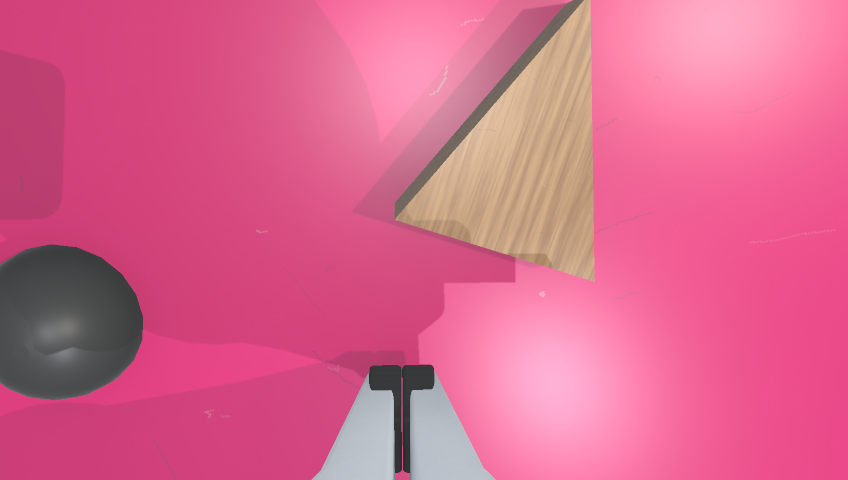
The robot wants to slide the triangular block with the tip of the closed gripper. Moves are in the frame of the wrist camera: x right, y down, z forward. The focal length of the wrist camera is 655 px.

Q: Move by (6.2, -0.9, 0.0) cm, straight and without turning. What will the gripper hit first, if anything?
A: Nothing
